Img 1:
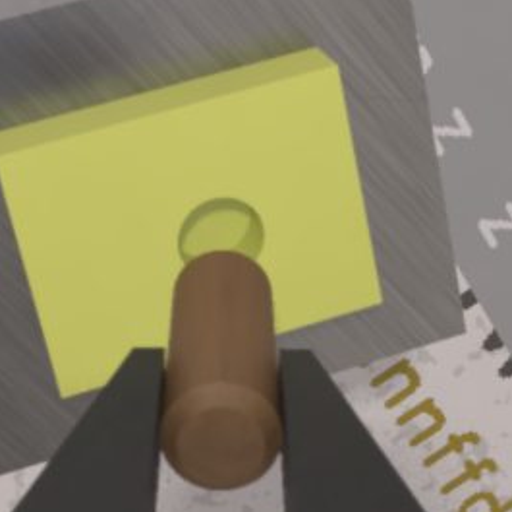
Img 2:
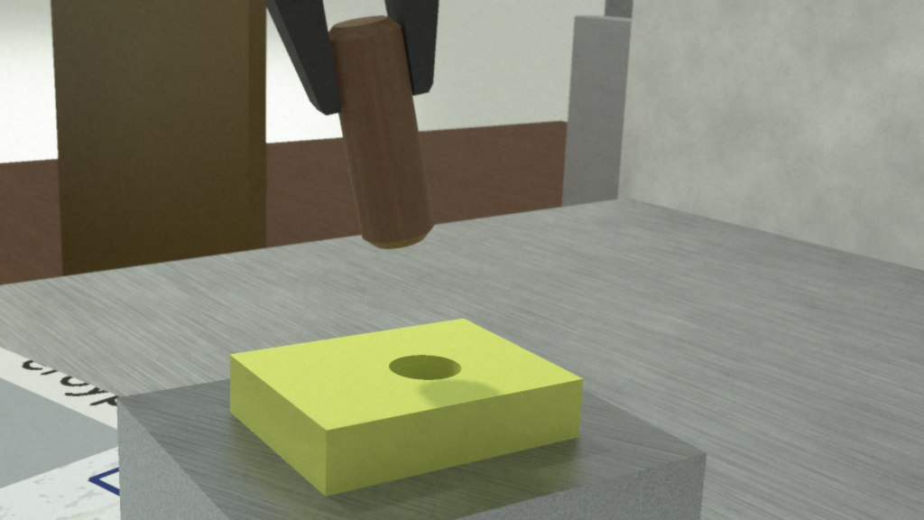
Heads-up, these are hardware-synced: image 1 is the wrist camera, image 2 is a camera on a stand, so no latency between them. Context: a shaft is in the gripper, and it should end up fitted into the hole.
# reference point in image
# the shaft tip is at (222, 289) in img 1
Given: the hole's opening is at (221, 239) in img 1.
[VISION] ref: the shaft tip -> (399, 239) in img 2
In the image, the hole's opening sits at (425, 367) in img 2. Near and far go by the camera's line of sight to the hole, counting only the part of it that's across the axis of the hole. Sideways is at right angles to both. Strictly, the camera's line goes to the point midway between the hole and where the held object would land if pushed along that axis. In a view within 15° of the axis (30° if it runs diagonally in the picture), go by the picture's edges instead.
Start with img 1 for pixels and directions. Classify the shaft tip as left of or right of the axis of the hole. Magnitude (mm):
3 mm left
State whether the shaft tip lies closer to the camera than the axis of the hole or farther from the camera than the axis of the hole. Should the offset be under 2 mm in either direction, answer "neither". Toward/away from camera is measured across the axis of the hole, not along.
Closer
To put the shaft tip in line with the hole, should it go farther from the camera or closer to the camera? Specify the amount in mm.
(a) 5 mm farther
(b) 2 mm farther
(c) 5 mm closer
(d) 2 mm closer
a
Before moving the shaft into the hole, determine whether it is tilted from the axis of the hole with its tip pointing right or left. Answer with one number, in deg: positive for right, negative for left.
11
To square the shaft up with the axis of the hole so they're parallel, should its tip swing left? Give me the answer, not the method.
Yes
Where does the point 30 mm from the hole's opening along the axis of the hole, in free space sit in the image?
(266, 317)
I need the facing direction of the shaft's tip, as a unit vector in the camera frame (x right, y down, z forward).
[-0.01, -0.30, 0.95]
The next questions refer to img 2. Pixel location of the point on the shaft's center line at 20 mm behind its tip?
(381, 138)
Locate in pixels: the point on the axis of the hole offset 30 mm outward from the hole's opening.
(430, 217)
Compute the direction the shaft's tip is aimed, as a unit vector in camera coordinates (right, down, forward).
[0.15, 0.93, 0.34]
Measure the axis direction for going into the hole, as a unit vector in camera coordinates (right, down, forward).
[-0.04, 0.97, 0.25]
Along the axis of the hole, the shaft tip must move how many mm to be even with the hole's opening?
25 mm
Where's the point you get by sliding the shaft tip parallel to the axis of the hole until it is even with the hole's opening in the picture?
(395, 364)
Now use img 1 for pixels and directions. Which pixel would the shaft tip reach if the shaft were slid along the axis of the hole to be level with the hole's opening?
(189, 226)
